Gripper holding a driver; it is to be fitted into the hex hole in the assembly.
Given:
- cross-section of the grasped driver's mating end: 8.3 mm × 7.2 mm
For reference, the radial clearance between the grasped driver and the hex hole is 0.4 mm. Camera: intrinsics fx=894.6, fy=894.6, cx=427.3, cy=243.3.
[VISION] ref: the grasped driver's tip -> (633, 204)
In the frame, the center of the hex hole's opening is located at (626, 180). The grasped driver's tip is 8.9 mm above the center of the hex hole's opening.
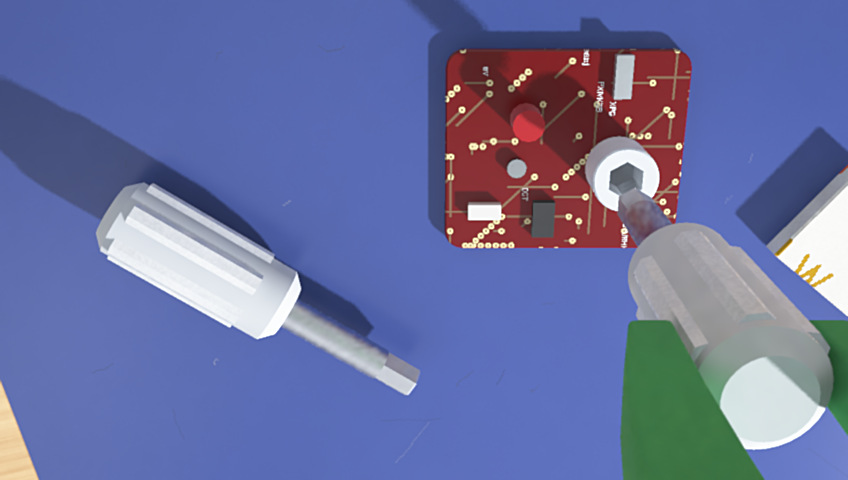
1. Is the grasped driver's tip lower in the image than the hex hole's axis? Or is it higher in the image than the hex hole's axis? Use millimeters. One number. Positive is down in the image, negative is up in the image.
3.0
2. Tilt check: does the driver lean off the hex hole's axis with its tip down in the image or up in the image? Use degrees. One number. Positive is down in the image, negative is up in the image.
1
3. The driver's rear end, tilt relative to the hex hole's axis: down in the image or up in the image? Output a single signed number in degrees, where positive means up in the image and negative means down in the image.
1
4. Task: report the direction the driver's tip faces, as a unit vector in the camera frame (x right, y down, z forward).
[0.00, -0.35, 0.94]
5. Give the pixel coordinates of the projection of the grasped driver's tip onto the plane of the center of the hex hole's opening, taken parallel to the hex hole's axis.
(625, 192)
